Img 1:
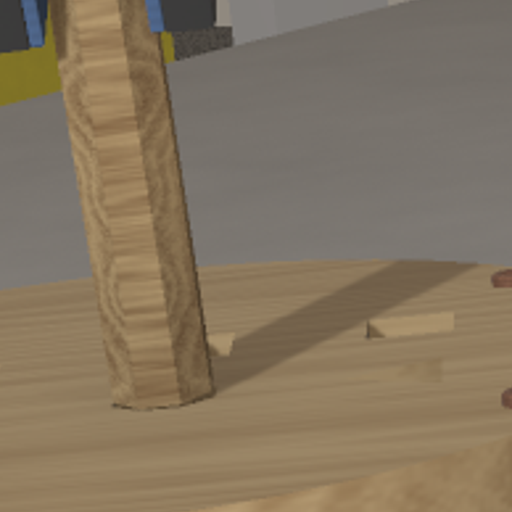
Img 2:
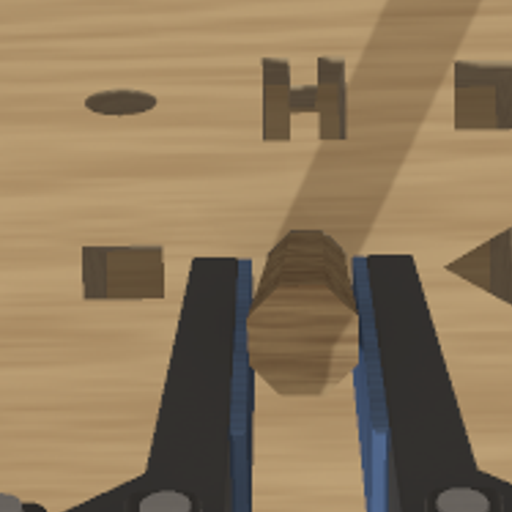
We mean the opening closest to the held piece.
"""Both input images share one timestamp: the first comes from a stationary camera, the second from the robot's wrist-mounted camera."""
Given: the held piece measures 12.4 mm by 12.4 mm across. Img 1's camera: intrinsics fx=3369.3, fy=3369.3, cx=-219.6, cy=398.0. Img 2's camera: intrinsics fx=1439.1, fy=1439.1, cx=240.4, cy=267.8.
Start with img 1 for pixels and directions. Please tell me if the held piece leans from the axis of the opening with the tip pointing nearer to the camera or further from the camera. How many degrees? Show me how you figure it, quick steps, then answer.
Tip at [163, 389]
30 mm back along its center line: [127, 162]
If it were straight, that would be at [134, 156]
The difference has a component of 4.1 px nearer to the camera
At about 1.22 px/mm, that's 4.1 / 1.22 = 3.4 mm
Its tail end leans asin(3.4 / 30) = 7° that way, so its tip points further from the camera
Answer: 7° further
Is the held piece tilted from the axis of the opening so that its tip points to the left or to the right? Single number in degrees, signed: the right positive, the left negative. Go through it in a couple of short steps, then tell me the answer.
Tip at [163, 389]
30 mm back along its center line: [127, 162]
If it were straight, that would be at [134, 156]
The difference has a component of 8.1 px to the left
At about 8.13 px/mm, that's 8.1 / 8.13 = 1.0 mm
Its tail end leans asin(1.0 / 30) = 2° that way, so its tip points to the right
Answer: 2
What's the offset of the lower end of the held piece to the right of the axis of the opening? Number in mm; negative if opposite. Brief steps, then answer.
Tip at [163, 389], opening at [164, 396]
Gap along the axis ≈ 0.9 mm
Pushed straight in, it lands at [164, 396]
Its miss has a component of 0.6 px to the left
Scale that way ≈ 7.98 px/mm
Offset = 0.6 / 7.98 = 0.1 mm
Answer: -0.1
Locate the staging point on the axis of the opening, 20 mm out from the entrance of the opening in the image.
[145, 241]
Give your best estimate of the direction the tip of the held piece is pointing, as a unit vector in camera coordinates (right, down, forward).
[0.18, 0.93, 0.31]
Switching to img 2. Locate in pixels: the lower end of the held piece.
[306, 269]
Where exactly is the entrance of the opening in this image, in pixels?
[307, 269]
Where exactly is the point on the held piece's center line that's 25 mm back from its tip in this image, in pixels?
[305, 286]
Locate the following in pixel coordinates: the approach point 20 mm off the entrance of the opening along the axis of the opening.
[309, 268]
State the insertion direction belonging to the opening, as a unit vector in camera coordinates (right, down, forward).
[0.03, 0.01, 1.00]
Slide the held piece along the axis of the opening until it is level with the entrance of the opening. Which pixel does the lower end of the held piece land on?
[306, 269]
